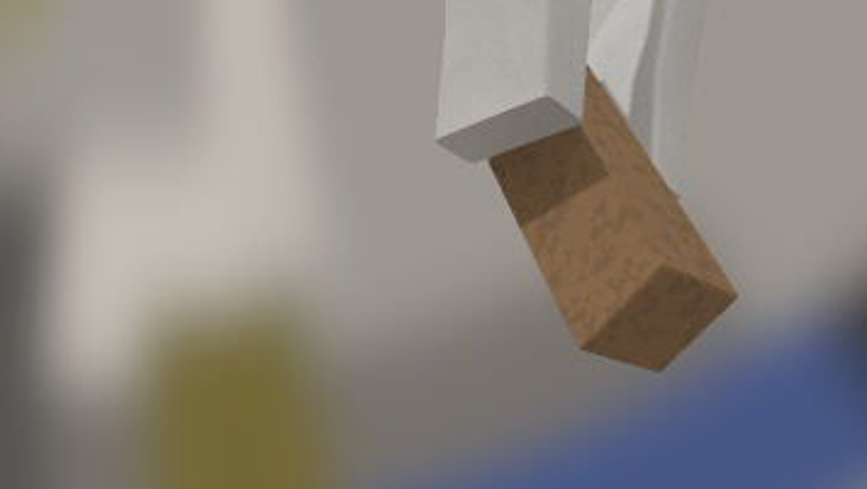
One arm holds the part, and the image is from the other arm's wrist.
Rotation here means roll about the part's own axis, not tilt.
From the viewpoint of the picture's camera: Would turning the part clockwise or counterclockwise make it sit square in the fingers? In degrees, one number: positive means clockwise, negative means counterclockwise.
7.8

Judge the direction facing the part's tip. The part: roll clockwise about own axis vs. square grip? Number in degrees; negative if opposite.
-7.8

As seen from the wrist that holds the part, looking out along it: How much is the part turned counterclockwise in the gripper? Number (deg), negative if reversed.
-7.8

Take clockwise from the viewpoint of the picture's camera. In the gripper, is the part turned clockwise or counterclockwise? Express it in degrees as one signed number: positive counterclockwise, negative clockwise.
7.8
